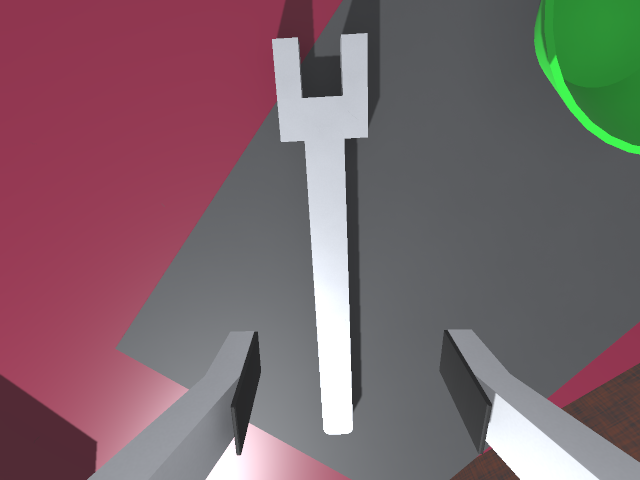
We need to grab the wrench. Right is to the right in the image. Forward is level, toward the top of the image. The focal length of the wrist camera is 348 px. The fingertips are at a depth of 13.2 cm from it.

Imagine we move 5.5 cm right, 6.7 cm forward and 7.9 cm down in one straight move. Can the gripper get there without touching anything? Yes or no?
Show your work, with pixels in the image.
Path of the gripper's tip: (350, 351) to (444, 152)
Height above the table: 12.1 cm to 4.2 cm
Nothing is in the way.
Answer: Yes
